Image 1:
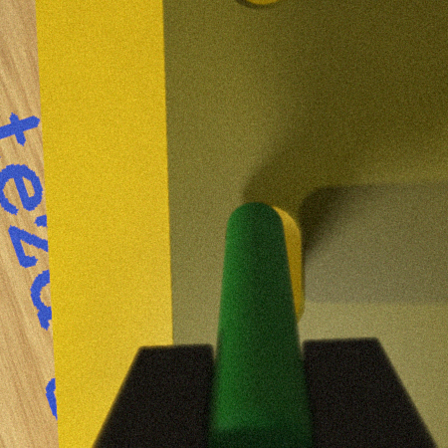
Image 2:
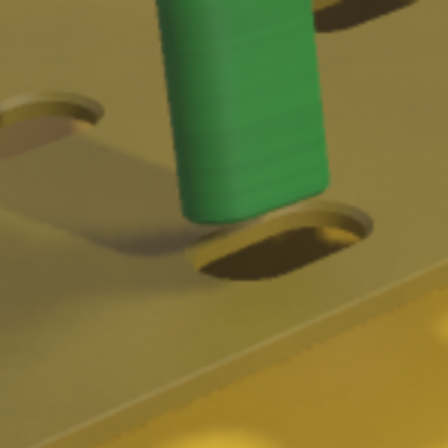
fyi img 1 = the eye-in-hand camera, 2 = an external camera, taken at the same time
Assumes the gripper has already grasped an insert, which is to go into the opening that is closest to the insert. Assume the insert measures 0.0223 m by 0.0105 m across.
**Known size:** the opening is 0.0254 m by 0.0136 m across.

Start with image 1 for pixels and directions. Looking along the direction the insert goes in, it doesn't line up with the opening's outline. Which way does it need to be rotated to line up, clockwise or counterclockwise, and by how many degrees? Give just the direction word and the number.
clockwise 2
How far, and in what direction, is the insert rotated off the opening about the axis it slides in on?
2 degrees counterclockwise
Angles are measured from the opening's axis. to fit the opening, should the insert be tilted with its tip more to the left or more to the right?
right
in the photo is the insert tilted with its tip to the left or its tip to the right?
left
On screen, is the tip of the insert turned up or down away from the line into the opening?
up
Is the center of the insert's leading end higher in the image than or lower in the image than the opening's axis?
higher
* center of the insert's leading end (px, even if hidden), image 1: [256, 258]
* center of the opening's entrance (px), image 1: [264, 270]
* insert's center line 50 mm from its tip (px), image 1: [260, 395]
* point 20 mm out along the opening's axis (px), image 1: [243, 304]
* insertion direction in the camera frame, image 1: [0.25, -0.15, 0.96]
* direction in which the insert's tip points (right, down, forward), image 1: [0.05, -0.21, 0.98]
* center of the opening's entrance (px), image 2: [280, 239]
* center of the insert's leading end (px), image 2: [257, 204]
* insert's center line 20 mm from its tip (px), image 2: [239, 46]
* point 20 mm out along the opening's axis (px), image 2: [277, 92]
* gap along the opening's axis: 6 mm
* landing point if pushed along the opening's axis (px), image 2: [258, 250]
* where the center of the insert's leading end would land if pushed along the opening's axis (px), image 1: [262, 249]
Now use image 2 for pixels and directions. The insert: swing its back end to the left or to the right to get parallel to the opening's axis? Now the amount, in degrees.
right, 5°
